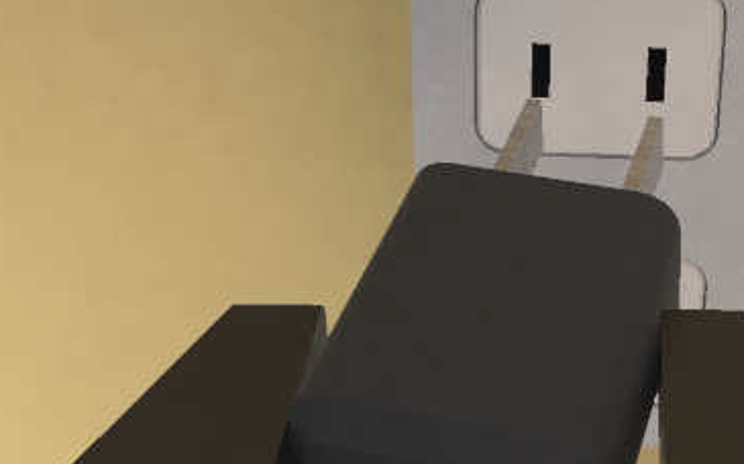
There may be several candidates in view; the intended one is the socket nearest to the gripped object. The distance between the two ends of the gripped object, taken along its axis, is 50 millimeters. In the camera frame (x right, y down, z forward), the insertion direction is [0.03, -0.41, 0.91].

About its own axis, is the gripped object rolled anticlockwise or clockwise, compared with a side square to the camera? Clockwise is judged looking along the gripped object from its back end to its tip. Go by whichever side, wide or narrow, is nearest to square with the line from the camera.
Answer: anticlockwise
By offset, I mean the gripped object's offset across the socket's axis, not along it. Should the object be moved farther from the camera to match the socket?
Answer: Yes
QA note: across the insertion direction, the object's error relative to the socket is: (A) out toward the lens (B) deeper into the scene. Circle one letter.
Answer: A
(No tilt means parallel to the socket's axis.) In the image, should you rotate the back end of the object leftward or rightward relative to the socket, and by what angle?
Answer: Rightward, 13°
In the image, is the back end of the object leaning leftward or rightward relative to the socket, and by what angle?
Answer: Leftward, 13°
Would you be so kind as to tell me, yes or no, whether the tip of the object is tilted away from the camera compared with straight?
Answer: No
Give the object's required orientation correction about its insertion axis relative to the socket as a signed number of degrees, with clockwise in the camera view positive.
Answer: 2°
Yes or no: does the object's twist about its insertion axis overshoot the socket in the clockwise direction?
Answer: No
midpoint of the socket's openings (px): (598, 72)
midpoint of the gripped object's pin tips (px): (596, 130)
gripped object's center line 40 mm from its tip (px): (474, 425)
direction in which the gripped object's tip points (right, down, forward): [0.26, -0.50, 0.83]
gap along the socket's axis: 13.3 mm
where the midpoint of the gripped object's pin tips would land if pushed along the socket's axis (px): (597, 67)
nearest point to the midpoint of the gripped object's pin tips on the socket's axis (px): (596, 136)
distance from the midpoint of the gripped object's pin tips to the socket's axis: 0.7 mm
